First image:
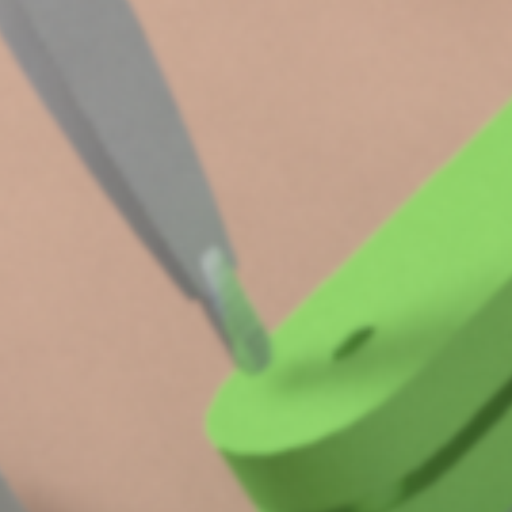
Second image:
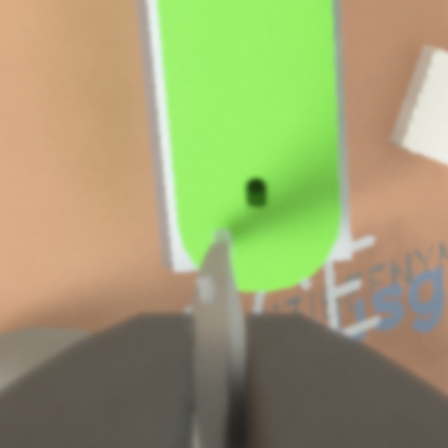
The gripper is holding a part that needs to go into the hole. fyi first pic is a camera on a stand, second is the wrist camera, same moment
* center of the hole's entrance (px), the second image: (256, 193)
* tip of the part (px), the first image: (260, 367)
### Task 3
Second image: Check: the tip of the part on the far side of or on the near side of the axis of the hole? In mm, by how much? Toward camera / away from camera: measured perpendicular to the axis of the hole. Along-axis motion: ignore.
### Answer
6.0 mm to the far side
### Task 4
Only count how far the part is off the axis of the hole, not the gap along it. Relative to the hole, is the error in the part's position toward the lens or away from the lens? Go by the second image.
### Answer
Away from the lens
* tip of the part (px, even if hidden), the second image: (222, 239)
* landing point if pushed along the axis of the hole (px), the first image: (270, 382)
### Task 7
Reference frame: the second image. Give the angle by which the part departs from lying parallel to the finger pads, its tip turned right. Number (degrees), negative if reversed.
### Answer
0
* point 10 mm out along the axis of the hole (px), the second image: (257, 218)
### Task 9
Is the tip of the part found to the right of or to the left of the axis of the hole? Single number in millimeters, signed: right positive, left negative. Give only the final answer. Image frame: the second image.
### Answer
-4.7
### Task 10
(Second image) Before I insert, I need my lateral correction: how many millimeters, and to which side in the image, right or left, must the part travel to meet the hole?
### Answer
4.7 mm, right
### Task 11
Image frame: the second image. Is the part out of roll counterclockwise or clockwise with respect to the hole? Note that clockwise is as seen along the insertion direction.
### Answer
counterclockwise
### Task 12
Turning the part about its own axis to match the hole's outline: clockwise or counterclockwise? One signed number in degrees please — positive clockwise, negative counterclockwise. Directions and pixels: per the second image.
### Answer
9
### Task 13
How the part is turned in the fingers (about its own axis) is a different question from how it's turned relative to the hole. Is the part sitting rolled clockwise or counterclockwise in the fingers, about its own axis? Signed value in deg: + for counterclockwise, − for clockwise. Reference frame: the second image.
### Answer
13
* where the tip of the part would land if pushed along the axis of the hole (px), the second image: (222, 235)
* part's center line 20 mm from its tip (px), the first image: (149, 167)
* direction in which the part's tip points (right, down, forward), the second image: [0.03, -0.39, 0.92]
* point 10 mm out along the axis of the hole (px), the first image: (293, 246)
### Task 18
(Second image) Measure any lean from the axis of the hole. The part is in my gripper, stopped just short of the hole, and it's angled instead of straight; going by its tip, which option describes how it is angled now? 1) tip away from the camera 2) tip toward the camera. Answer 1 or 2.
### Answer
1
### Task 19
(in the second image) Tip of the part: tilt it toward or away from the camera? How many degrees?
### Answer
Toward, 3°
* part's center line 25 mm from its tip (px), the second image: (221, 301)
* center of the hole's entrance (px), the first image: (351, 341)
